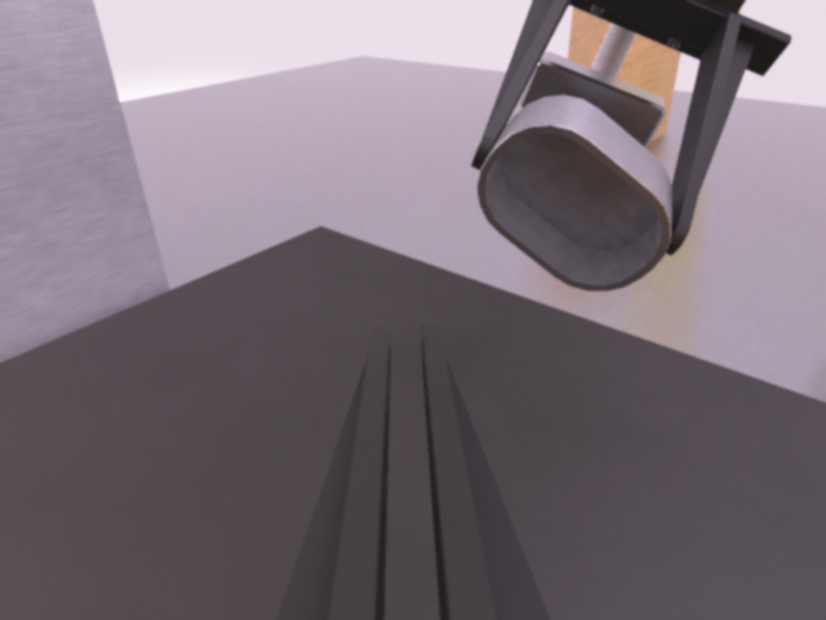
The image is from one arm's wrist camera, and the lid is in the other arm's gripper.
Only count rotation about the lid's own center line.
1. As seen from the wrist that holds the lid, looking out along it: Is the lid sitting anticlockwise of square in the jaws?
yes

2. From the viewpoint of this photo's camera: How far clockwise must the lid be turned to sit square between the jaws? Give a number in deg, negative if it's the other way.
-16

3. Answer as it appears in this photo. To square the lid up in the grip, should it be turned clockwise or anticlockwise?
anticlockwise

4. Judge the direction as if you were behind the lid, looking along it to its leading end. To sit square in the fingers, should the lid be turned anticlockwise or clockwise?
clockwise
